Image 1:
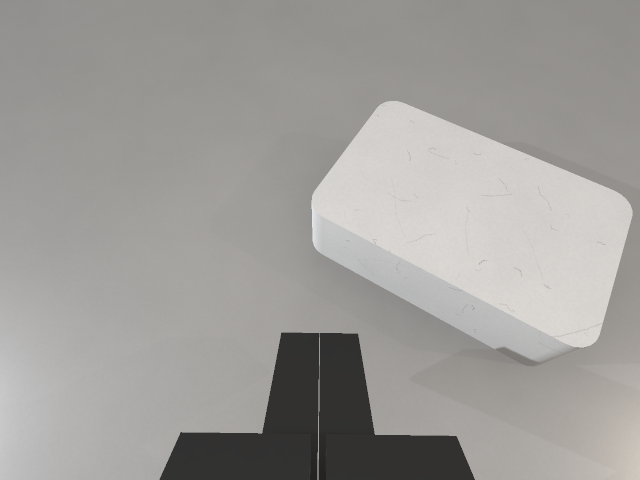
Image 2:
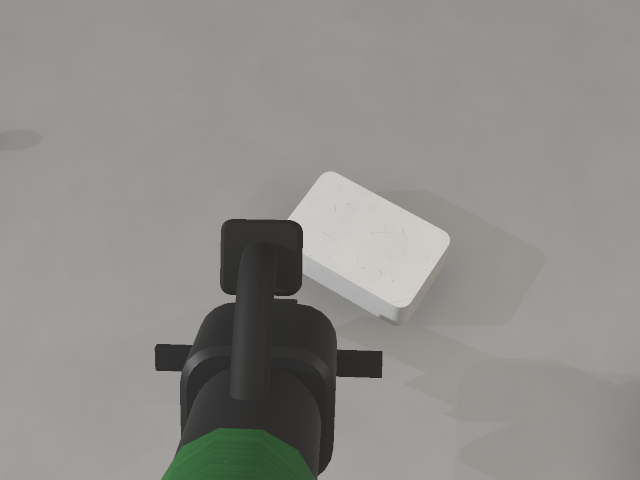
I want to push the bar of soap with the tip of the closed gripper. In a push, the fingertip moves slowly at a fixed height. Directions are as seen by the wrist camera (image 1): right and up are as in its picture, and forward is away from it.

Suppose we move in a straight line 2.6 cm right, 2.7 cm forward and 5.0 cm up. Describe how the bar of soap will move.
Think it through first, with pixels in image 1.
The push goes from (319, 352) to (403, 167).
In image 1, it goes mostly up.
The center of mass is at (457, 224). Projected to the push's height, it's at (465, 211).
The push's line passes left of the center of mass.
Pushing up, left of the center of mass, turns it clockwise.
Answer: It slides, and turns clockwise by about 35° (seen from above).
